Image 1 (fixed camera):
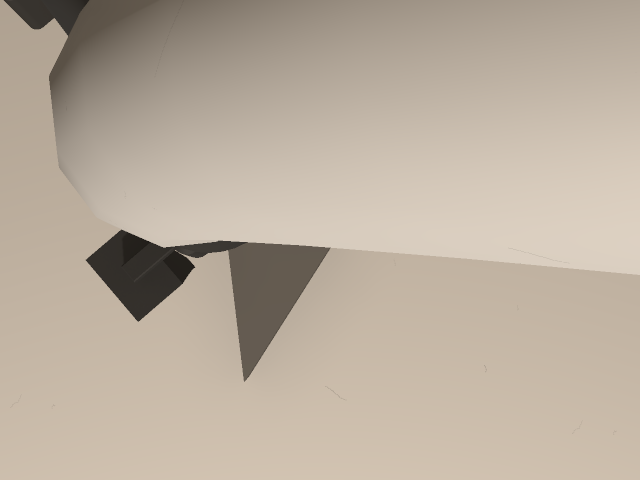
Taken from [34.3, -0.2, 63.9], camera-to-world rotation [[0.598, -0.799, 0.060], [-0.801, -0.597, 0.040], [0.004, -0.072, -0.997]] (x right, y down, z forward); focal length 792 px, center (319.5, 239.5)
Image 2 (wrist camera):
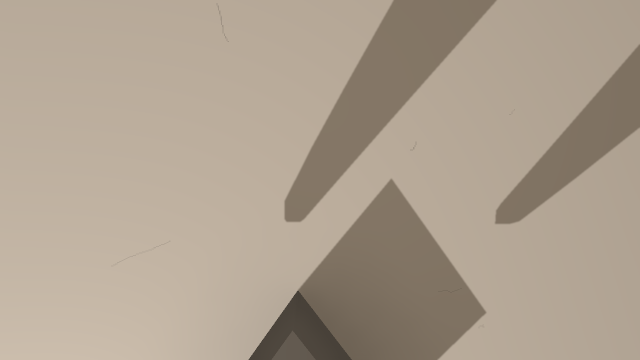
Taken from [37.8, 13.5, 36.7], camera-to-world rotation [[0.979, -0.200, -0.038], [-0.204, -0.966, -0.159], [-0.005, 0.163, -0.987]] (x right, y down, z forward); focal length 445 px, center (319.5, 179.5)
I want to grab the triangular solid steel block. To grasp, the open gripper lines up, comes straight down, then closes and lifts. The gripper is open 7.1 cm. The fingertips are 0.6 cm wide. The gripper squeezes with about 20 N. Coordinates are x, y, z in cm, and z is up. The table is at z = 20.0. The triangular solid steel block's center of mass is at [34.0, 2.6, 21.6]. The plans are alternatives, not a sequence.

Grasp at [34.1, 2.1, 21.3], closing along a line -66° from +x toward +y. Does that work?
Yes

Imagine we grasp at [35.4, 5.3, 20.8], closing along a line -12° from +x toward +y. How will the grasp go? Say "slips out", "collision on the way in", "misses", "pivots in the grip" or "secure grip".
slips out

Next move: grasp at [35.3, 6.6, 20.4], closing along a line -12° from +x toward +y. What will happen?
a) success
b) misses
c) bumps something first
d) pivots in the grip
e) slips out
e

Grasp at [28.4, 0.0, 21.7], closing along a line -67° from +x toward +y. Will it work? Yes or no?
No

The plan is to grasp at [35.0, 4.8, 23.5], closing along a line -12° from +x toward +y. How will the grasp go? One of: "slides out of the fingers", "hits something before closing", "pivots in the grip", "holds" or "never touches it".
never touches it

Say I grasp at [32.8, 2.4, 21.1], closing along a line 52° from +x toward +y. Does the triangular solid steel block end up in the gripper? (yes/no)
no

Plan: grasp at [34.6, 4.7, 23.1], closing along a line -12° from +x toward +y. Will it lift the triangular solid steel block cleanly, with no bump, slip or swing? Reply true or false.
false

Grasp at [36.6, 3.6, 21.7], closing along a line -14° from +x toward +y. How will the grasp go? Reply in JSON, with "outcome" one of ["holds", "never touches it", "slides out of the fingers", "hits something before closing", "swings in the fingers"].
{"outcome": "hits something before closing"}

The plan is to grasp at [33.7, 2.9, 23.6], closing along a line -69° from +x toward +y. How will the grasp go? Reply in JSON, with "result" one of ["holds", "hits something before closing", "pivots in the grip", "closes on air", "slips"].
{"result": "closes on air"}
